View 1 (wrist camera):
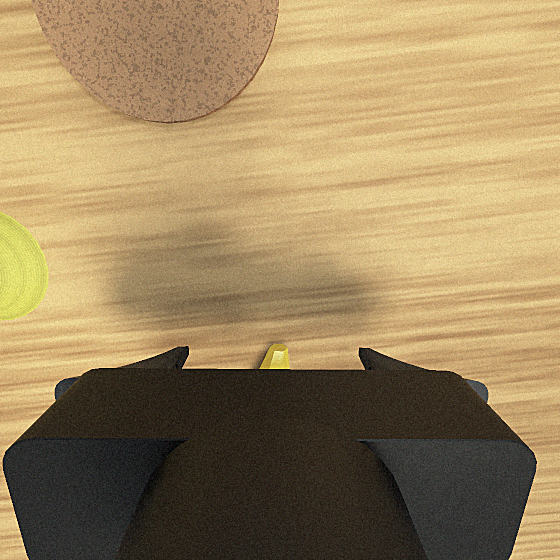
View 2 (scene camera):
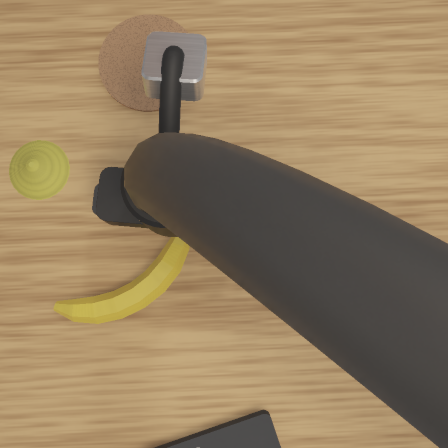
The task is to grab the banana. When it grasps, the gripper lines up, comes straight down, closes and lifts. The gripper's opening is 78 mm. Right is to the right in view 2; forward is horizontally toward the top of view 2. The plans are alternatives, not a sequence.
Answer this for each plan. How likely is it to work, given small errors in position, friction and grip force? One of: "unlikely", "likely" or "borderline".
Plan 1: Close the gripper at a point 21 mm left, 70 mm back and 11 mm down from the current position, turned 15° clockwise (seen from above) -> borderline
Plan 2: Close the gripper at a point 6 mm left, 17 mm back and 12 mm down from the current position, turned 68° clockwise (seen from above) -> unlikely
